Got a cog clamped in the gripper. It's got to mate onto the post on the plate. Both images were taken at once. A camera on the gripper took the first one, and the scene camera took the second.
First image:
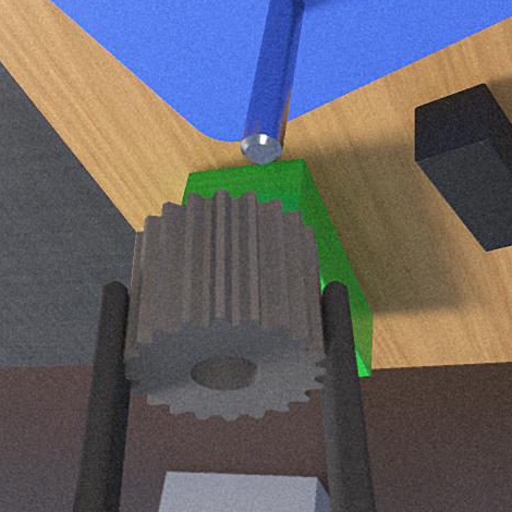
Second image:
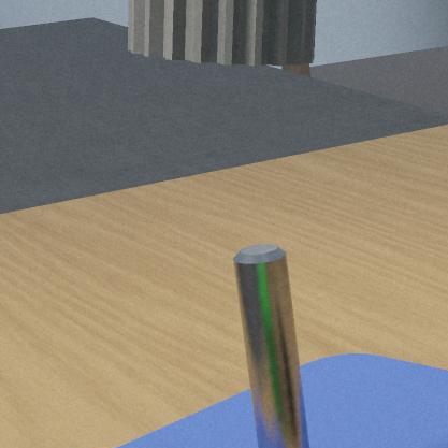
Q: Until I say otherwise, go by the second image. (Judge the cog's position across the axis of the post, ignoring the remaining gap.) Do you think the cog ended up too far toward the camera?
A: No
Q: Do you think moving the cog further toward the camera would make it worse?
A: No
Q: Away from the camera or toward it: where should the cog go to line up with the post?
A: Toward it
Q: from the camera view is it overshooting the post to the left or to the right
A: to the left
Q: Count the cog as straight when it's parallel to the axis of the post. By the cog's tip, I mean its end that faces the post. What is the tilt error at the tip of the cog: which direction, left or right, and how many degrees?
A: Left, 9.2°
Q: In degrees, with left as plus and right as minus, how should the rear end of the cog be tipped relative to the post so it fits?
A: +9.2°
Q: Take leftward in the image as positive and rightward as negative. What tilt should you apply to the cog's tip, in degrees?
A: -9.2°
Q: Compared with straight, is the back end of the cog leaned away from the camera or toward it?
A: Away from the camera
